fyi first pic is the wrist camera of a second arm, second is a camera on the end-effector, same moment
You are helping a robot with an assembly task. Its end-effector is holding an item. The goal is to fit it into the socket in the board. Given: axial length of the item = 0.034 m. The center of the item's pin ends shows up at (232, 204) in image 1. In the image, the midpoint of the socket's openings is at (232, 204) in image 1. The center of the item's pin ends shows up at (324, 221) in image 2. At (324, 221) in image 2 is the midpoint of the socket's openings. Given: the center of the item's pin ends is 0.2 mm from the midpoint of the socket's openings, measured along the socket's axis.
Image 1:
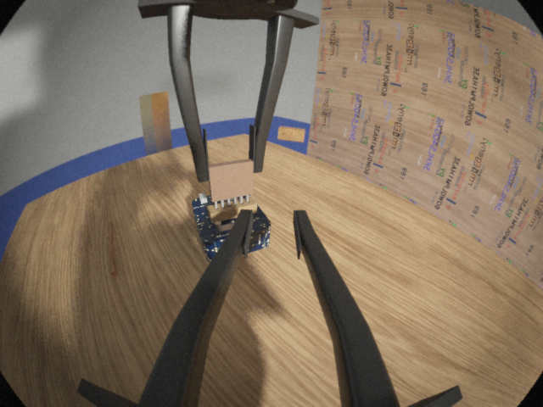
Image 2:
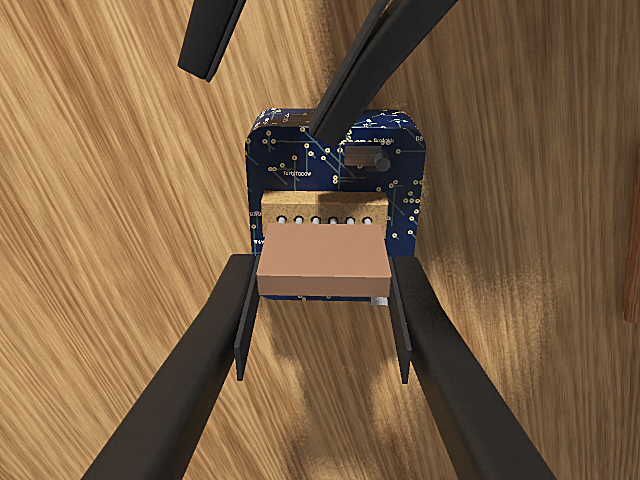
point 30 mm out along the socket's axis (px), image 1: (230, 168)
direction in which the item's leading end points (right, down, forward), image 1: [-0.07, 0.84, 0.54]
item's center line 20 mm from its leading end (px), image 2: (324, 255)
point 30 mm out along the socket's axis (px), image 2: (323, 276)
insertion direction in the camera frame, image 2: [0.02, -0.48, 0.88]
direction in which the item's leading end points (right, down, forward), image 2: [0.02, -0.48, 0.88]
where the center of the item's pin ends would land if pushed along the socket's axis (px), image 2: (324, 220)
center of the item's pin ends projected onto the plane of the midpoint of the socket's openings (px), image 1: (232, 204)

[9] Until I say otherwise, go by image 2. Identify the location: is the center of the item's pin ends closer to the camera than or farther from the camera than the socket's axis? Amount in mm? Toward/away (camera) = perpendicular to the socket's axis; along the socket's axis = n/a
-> 0.1 mm closer

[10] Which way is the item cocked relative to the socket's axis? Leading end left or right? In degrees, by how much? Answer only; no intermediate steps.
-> 0°

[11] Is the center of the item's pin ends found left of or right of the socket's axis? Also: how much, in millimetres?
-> 0.1 mm right

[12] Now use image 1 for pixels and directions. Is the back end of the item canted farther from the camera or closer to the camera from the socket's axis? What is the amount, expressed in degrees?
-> 0°
